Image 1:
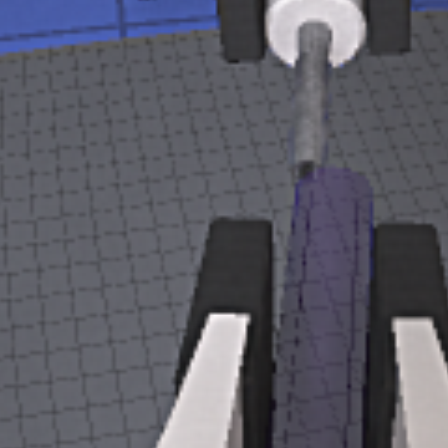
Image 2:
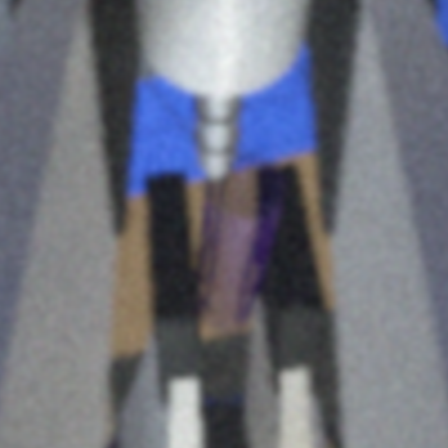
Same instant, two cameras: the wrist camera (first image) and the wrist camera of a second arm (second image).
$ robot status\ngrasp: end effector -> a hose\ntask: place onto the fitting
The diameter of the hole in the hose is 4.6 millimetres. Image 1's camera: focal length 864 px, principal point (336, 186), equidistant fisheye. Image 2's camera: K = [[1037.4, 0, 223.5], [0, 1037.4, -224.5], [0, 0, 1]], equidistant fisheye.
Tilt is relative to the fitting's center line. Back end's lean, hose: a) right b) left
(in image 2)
b
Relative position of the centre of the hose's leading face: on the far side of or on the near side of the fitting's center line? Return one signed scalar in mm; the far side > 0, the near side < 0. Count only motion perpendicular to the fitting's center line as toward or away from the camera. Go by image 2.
0
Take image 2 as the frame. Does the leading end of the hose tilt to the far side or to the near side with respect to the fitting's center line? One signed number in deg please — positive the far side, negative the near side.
3
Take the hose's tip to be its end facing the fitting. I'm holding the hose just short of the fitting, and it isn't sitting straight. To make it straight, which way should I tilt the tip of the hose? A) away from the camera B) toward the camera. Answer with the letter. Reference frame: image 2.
B
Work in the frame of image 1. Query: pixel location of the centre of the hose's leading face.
(334, 193)
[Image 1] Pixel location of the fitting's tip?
(307, 172)
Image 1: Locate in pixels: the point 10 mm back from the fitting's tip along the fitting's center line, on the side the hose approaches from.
(303, 252)
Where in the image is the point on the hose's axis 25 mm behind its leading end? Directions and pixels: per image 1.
(317, 427)
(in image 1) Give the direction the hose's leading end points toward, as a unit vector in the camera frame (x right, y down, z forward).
[0.05, -0.69, 0.72]
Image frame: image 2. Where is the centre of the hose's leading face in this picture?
(245, 183)
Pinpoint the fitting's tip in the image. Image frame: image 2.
(216, 160)
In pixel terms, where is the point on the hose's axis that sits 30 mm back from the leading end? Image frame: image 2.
(225, 292)
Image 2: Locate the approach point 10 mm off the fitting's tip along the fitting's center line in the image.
(214, 202)
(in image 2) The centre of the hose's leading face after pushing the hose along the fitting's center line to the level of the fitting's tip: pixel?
(246, 167)
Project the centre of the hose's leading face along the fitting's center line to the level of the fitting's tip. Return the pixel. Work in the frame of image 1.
(335, 166)
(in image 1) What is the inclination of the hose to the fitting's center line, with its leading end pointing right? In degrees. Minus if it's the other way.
2
